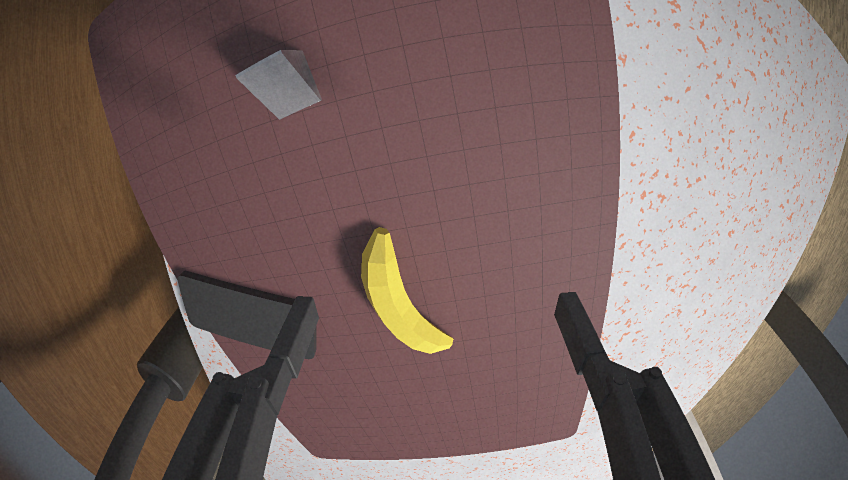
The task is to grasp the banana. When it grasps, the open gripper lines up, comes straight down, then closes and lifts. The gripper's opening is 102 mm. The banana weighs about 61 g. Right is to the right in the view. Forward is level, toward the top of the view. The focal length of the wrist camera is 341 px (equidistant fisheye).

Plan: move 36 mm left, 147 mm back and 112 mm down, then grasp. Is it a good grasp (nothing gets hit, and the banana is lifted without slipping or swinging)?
No

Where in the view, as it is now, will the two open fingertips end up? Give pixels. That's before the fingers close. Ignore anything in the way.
(341, 345) and (448, 347)

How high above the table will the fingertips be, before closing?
4 mm

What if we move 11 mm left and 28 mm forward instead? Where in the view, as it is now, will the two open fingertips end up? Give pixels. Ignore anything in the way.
(278, 250) and (545, 246)

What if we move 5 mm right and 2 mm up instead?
(326, 312) and (569, 307)
